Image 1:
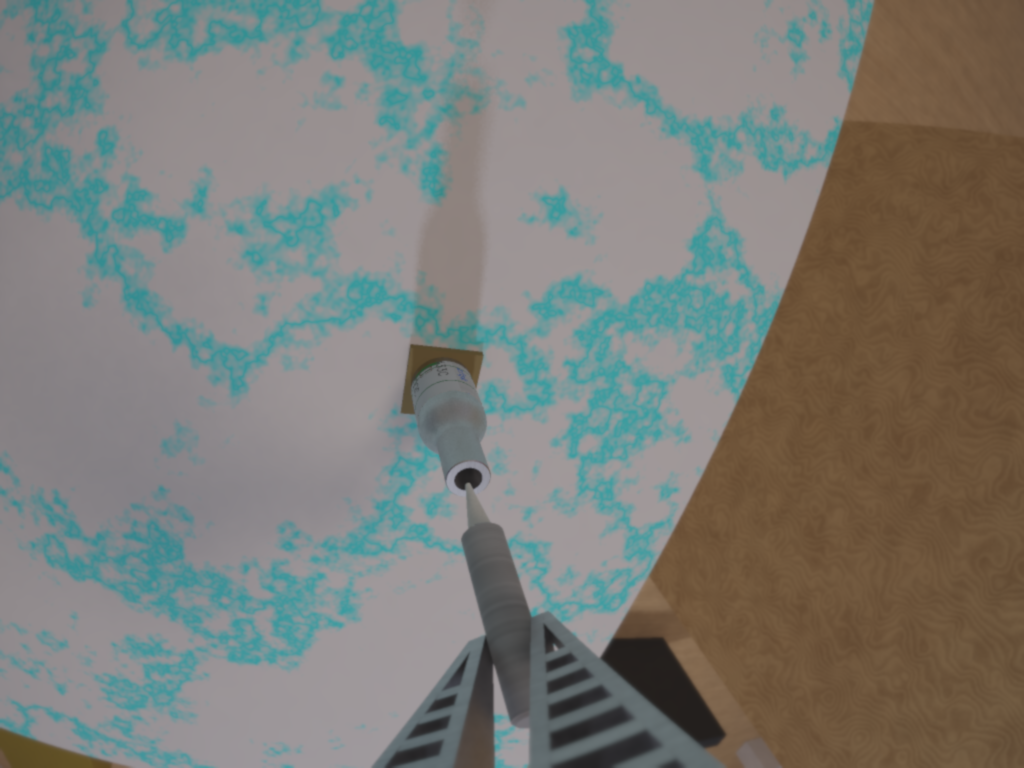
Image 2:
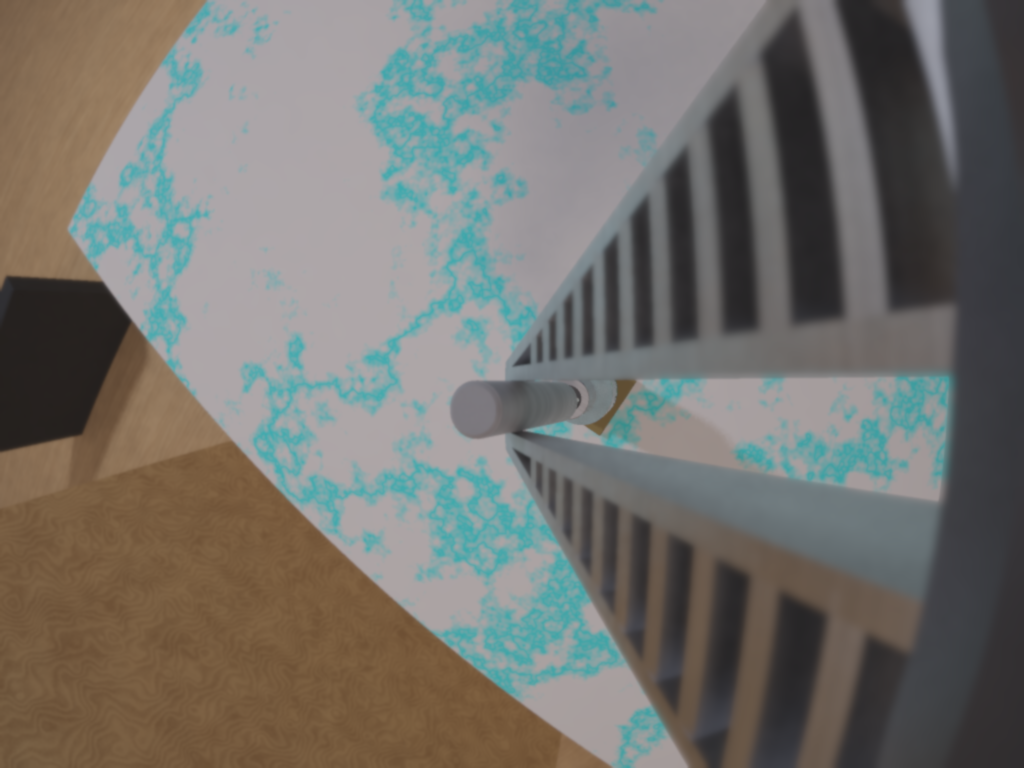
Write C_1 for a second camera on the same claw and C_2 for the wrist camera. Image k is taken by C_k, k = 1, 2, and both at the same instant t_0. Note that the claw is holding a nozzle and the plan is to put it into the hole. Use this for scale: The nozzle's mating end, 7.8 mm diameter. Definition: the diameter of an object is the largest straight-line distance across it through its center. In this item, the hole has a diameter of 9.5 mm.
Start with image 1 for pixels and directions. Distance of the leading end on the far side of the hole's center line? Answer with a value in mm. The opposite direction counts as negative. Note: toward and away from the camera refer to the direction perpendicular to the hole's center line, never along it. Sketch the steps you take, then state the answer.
Leading end at (467, 484), hole at (468, 479)
Gap along the axis ≈ 7.4 mm
Pushed straight in, it lands at (463, 470)
Its miss has a component of 9.7 px toward the camera
Scale that way ≈ 2.42 px/mm
Offset = 9.7 / 2.42 = 4.0 mm
Answer: -4.0
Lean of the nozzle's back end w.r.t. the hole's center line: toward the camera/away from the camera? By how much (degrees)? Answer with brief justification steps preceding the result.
Leading end at (467, 484)
50 mm back along its center line: (508, 623)
If it were straight, that would be at (505, 609)
The difference has a component of 16.8 px away from the camera
At about 2.34 px/mm, that's 16.8 / 2.34 = 7.2 mm
Its back end leans asin(7.2 / 50) = 8° that way, so its leading end points toward the camera
Answer: away, 8°
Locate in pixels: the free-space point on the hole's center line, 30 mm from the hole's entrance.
(487, 542)
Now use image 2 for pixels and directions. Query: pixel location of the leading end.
(576, 400)
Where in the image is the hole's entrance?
(568, 398)
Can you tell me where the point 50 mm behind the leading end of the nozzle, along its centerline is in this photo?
(521, 405)
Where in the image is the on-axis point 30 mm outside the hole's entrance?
(552, 404)
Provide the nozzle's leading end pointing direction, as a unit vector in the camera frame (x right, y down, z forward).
[0.39, 0.00, 0.92]
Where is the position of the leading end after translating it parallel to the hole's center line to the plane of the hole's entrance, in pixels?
(579, 398)
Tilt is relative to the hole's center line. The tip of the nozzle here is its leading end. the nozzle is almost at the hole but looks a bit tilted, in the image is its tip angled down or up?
its tip is angled down.
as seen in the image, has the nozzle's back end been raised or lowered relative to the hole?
it's been raised.
